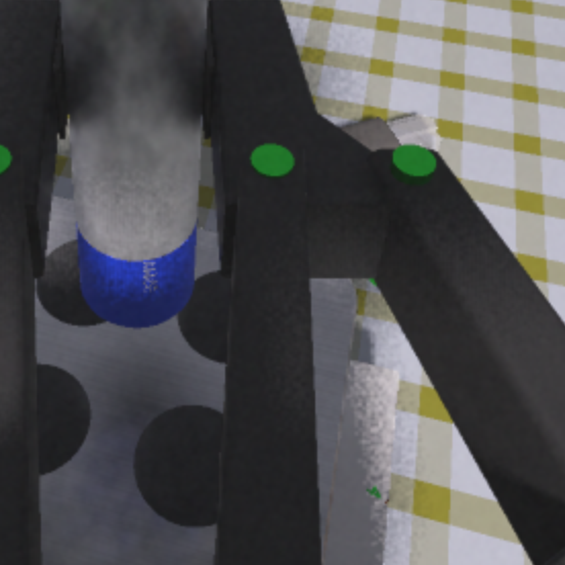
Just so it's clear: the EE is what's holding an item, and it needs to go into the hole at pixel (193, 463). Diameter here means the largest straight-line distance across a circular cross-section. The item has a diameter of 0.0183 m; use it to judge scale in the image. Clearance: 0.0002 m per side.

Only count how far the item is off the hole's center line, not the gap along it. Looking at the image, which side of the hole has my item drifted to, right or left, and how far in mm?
Left, 9 mm
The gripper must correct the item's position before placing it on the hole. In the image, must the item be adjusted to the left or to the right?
To the right
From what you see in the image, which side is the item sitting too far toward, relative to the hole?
The left
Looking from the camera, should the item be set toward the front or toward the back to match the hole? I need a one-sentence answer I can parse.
It should be set toward the front.
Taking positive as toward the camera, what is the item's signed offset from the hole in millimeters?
-21 mm
